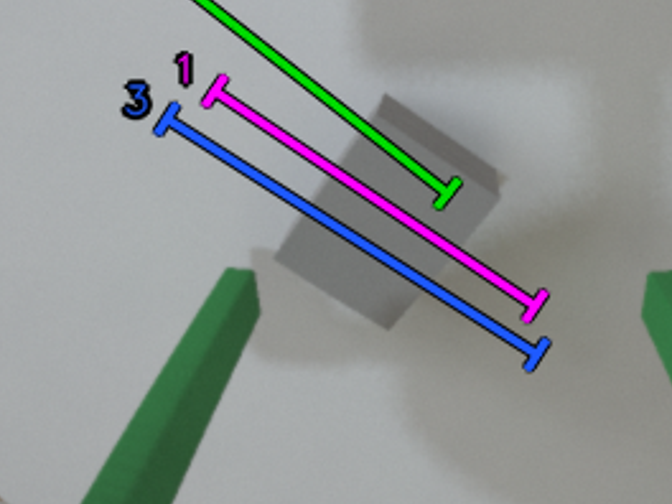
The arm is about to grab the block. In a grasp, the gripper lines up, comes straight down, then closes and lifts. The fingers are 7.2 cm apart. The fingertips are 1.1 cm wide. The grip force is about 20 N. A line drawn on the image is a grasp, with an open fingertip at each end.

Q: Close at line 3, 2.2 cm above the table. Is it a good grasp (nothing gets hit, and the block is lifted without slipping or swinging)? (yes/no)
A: no
